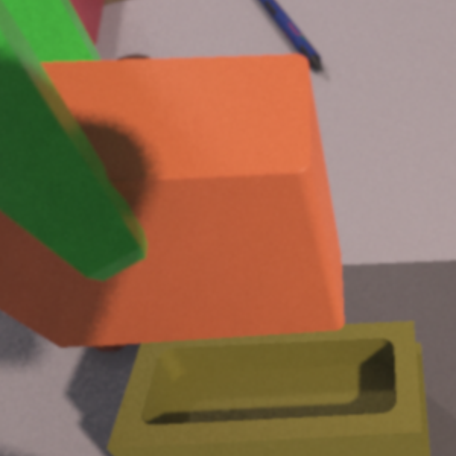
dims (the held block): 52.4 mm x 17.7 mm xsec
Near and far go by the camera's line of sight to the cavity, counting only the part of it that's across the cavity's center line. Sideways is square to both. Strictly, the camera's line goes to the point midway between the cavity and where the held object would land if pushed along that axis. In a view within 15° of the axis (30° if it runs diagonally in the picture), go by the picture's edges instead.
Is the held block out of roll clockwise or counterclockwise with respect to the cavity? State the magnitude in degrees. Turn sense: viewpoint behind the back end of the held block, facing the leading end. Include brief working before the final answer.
Across its leading end, its midline runs from (61, 304) to (342, 287)
Matched to the cavity, that would run from (62, 300) to (342, 291)
So it's rolled about 2° counterclockwise
Final answer: counterclockwise, 2°

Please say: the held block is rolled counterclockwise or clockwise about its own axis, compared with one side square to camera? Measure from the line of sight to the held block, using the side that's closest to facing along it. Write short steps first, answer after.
Across its leading end, its midline runs from (61, 304) to (342, 287)
Square to the camera, that would run from (74, 376) to (318, 225)
So it's rolled about 33° clockwise
Final answer: clockwise

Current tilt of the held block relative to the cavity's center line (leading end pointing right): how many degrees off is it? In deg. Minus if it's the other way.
6

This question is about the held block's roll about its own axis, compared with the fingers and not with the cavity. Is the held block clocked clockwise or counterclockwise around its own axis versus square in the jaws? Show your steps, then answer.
Across its leading end, its midline runs from (61, 304) to (342, 287)
Square in the fingers, that would run from (61, 341) to (335, 254)
So it's rolled about 17° clockwise
Final answer: clockwise

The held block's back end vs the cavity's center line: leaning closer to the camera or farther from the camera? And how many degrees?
closer, 17°

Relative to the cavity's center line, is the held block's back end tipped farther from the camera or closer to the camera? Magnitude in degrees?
closer, 17°

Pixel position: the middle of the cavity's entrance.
(273, 379)

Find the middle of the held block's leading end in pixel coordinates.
(204, 296)

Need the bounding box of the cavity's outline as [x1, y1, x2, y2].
[137, 337, 397, 426]

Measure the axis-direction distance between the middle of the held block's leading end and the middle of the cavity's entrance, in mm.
27.8 mm

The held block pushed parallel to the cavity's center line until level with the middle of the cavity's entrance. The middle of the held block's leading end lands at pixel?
(241, 380)

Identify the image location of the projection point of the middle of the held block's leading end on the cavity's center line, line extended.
(243, 294)

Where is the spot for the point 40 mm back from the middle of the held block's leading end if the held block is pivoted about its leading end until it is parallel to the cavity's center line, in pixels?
(113, 87)
